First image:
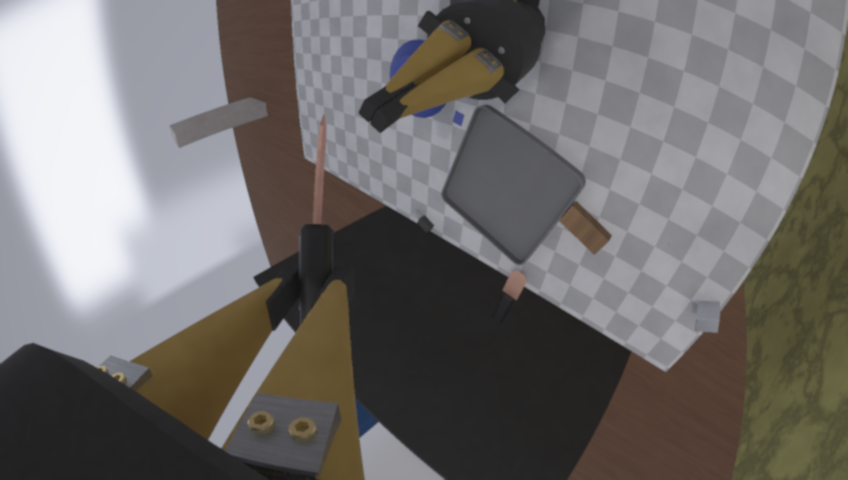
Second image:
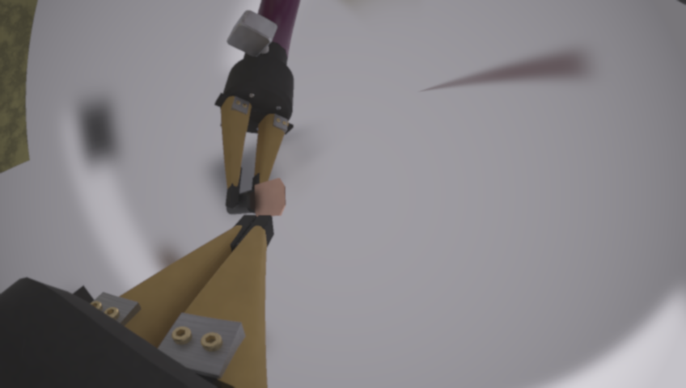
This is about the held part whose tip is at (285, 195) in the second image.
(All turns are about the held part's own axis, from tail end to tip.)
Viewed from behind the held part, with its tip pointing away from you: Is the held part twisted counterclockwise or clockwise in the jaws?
clockwise
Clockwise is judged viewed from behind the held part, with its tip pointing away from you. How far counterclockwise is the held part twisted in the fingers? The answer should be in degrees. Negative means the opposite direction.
-13
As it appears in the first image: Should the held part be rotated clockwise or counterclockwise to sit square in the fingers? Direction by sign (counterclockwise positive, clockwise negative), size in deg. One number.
13
